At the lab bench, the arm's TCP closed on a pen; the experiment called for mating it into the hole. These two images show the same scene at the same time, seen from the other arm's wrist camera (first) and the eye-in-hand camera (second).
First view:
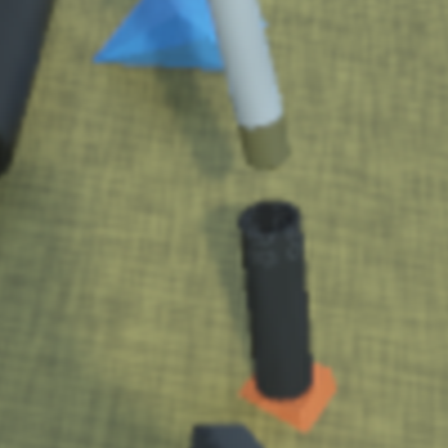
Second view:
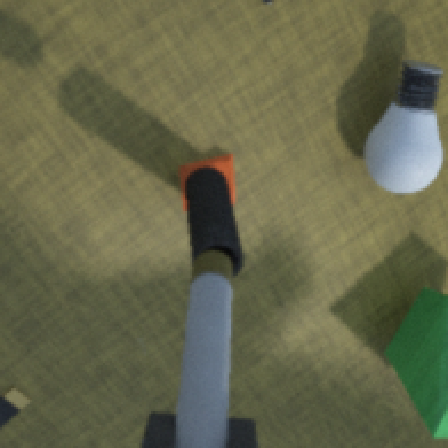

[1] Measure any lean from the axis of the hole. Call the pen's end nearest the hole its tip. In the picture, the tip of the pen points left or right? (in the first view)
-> right
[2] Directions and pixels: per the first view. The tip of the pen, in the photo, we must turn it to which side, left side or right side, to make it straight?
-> left
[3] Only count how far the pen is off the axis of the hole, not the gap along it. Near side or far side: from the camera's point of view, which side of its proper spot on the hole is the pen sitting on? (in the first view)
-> Far side
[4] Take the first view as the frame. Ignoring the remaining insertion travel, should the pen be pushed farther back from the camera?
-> No.
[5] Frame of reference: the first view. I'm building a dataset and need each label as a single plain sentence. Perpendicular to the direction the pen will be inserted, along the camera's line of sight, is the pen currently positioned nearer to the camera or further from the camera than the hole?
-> It is positioned further from the camera.
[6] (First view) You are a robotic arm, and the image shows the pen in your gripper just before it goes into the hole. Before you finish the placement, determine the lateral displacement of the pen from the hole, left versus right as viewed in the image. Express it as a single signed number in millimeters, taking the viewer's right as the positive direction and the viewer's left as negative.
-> +1 mm
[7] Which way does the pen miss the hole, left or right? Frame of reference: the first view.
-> right
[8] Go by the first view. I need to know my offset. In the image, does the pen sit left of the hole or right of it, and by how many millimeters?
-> Right of it, 1 mm
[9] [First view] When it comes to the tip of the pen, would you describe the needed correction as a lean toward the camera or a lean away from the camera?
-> Away
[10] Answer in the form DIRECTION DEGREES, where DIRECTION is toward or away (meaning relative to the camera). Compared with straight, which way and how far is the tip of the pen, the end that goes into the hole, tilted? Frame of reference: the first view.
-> toward 3
